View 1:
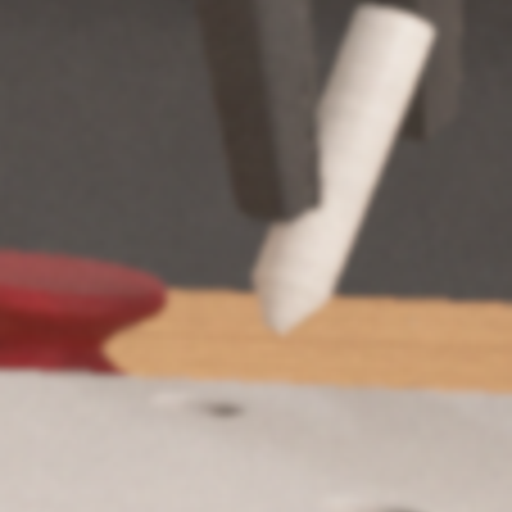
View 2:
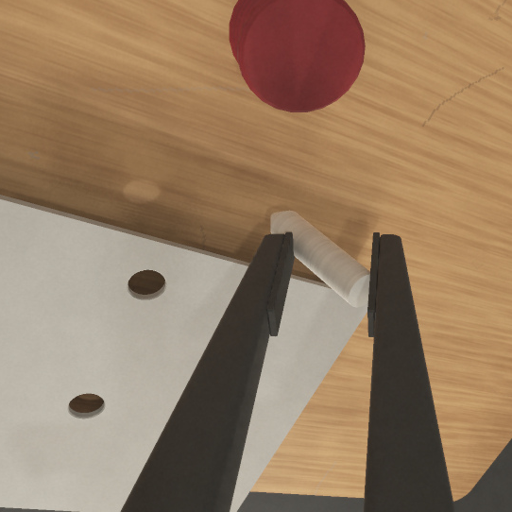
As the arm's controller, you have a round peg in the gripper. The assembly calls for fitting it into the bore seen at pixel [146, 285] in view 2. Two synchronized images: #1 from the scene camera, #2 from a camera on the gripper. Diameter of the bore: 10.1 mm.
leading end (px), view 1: [273, 330]
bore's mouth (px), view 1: [197, 405]
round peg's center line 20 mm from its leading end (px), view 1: [333, 178]
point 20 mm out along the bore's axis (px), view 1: [223, 233]
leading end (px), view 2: [274, 216]
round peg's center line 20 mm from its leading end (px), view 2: [315, 250]
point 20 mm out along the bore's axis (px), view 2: [151, 331]
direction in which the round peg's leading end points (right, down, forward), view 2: [-0.64, -0.46, 0.61]
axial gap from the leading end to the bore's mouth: 2.8 mm
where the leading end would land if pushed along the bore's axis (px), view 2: [272, 211]
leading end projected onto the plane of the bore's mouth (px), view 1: [270, 351]
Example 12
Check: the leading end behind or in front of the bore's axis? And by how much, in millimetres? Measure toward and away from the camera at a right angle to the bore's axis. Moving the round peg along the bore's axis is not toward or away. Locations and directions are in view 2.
15.8 mm in front
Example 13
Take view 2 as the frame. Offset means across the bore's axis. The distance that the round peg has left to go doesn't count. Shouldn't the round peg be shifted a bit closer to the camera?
No
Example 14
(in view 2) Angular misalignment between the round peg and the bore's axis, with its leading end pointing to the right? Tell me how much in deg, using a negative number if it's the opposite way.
-21
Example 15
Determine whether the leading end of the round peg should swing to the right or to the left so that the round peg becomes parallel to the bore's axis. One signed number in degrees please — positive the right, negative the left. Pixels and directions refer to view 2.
21
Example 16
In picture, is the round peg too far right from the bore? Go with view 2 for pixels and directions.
Yes
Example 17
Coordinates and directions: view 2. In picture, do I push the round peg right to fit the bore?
No
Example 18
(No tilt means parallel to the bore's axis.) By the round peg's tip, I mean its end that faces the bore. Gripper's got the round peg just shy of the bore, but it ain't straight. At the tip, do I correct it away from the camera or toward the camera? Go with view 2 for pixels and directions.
Away
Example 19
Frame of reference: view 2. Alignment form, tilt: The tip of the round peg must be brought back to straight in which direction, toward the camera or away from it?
The tip must be brought back 2° away from the camera.
